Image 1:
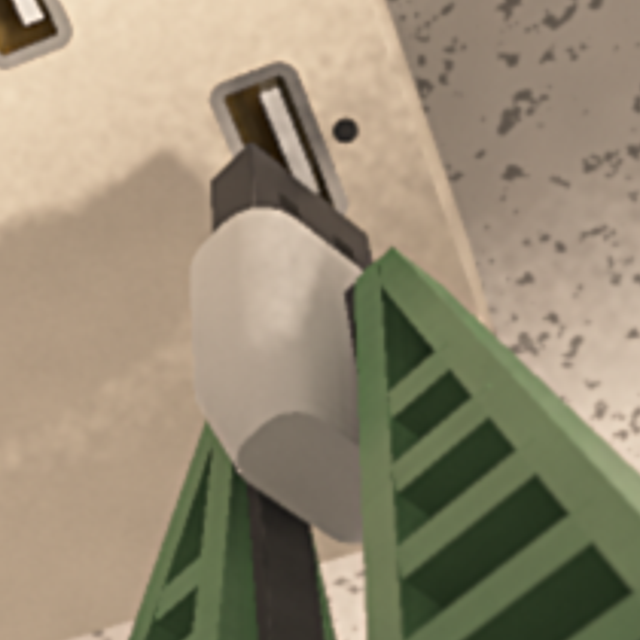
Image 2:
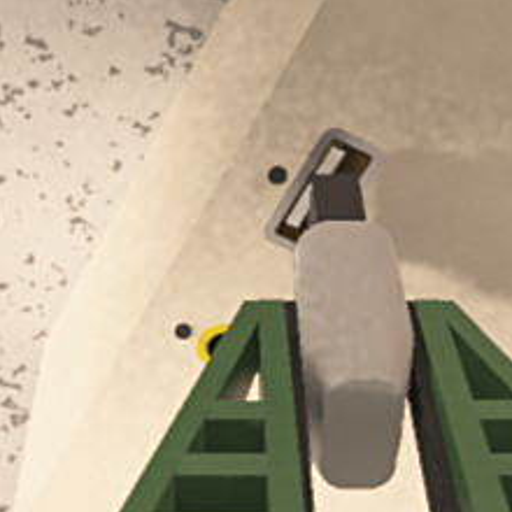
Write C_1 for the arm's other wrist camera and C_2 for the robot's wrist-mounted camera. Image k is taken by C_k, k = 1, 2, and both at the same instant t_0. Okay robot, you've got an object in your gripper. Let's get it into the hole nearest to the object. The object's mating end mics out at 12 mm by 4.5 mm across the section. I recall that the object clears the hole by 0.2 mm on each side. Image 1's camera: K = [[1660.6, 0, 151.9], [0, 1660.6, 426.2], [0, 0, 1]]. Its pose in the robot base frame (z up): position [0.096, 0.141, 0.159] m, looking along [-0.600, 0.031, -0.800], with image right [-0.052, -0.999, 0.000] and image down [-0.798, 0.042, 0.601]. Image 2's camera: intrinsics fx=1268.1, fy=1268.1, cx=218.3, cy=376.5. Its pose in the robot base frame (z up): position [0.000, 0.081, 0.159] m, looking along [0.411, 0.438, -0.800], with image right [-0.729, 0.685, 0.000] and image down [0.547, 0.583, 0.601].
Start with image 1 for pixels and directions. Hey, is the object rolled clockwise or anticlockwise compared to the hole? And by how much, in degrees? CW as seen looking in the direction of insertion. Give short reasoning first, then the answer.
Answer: Across its leading end, its midline runs from (268,228) to (310,187)
Matched to the hole, that would run from (260,218) to (318,197)
So it's rolled about 27° anticlockwise
So: anticlockwise, 27°
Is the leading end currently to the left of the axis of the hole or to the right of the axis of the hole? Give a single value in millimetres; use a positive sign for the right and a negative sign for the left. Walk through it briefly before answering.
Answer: Leading end at (289,208), hole at (280,153)
Gap along the axis ≈ 7.4 mm
Pushed straight in, it lands at (283,160)
Its miss has a component of 1.8 px to the right
Scale that way ≈ 13.11 px/mm
Offset = 1.8 / 13.11 = 0.1 mm
So: 0.1
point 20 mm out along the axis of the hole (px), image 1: (298,293)
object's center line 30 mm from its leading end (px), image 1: (323,461)
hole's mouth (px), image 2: (322,195)
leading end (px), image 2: (331,227)
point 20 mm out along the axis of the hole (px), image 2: (337,304)
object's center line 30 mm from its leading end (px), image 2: (358,422)
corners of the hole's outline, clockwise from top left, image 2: (332,136), (375,156), (313,251), (272,232)
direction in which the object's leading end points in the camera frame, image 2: [0.00, -0.60, 0.80]
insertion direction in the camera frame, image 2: [0.00, -0.60, 0.80]
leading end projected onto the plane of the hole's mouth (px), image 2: (326,190)
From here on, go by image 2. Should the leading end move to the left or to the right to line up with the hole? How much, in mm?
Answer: left, 0.4 mm
